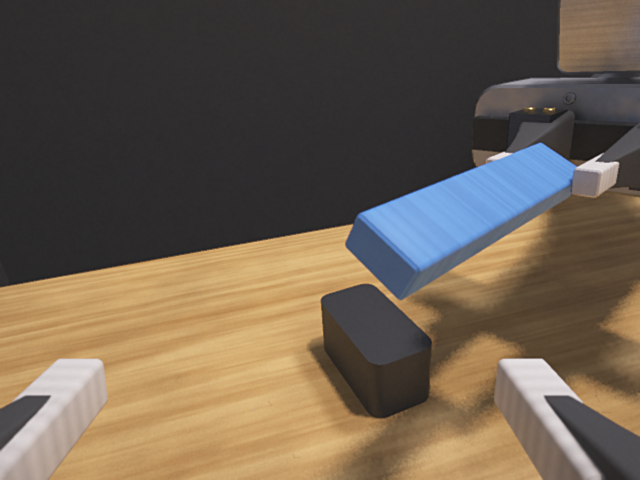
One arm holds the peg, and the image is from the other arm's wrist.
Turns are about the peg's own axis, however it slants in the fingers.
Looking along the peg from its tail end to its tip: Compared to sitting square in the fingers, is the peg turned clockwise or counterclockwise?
Counterclockwise
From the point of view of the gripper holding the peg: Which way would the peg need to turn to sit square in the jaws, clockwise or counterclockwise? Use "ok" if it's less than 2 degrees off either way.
Clockwise
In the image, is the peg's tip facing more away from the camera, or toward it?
Toward
